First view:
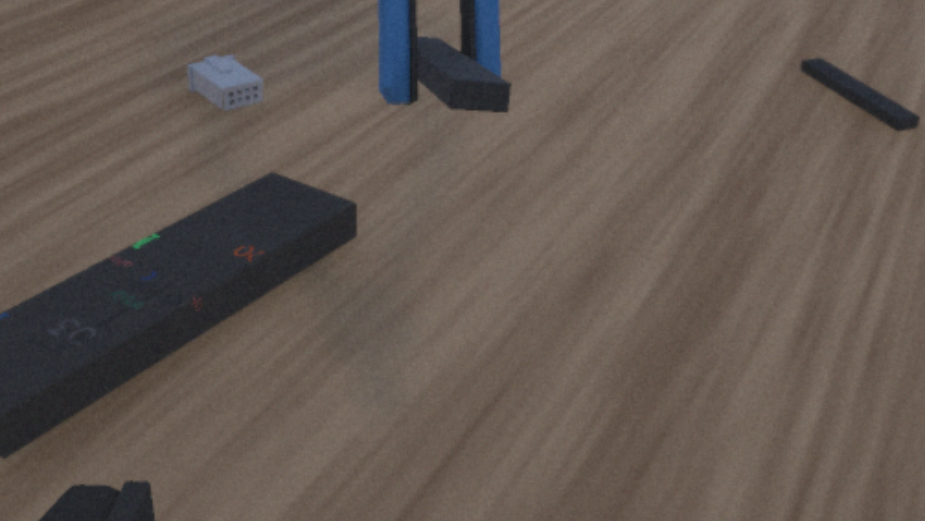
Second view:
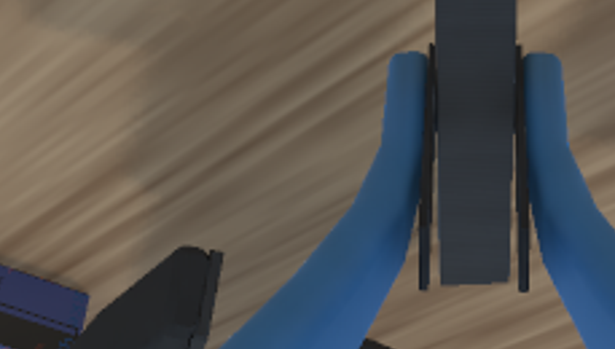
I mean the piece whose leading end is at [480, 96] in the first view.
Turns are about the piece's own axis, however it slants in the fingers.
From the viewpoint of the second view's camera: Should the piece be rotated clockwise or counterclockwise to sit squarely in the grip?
Clockwise
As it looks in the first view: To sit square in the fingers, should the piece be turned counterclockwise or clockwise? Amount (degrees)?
Counterclockwise, 4°
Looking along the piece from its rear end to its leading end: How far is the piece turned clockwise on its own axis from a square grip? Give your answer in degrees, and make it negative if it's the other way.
-4
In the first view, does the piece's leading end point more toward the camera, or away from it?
Toward
